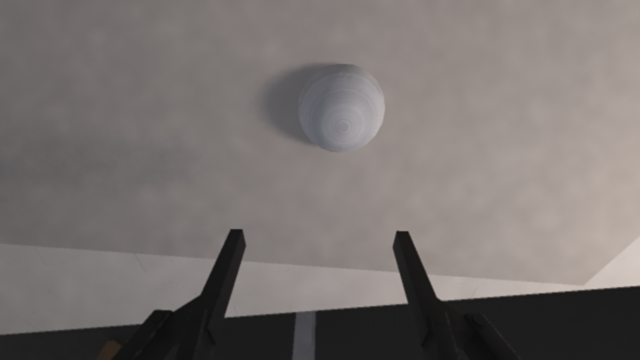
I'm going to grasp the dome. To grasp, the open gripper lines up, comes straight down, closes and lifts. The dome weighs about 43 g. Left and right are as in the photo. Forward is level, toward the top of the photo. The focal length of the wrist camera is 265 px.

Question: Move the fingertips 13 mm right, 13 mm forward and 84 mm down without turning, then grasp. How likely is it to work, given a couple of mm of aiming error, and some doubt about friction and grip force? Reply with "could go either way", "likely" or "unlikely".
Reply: unlikely
